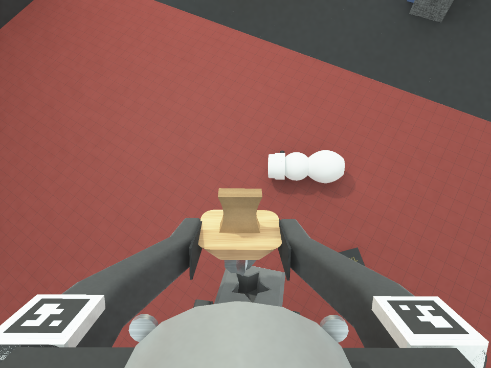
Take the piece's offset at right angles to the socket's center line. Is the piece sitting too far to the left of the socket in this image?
Yes

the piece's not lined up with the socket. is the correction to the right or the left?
to the right

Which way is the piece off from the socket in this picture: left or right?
left

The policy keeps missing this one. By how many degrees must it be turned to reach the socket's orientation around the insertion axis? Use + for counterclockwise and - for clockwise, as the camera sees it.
-11.4°

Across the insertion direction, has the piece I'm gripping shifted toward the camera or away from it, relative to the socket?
It has shifted toward the camera.

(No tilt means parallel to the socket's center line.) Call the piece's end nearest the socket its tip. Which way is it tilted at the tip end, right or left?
right

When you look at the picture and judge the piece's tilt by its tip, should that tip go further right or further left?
The tip should go further left.

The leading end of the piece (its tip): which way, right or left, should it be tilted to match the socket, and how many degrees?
Left, 3.5°
